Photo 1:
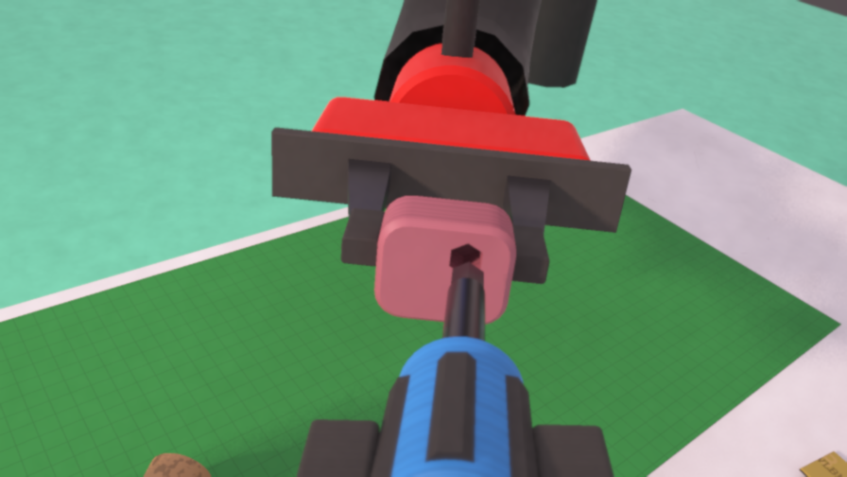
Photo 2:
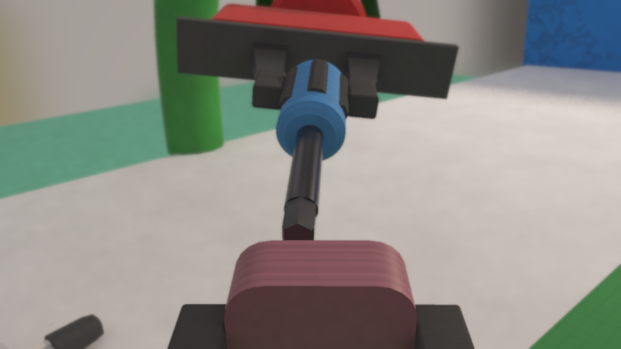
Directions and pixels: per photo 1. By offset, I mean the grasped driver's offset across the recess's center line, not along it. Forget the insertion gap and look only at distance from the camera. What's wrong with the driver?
Too close to the camera.

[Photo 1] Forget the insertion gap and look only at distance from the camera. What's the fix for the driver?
Move it away from the camera.

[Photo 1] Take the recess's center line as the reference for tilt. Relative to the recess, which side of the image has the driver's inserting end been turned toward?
Right

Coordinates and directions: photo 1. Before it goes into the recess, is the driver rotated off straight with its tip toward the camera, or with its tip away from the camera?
It's rotated with its tip away from the camera.

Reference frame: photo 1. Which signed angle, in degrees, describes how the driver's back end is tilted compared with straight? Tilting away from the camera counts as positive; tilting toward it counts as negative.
-6°

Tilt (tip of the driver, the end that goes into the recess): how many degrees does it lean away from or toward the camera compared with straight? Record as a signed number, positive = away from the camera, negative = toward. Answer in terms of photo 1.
6°
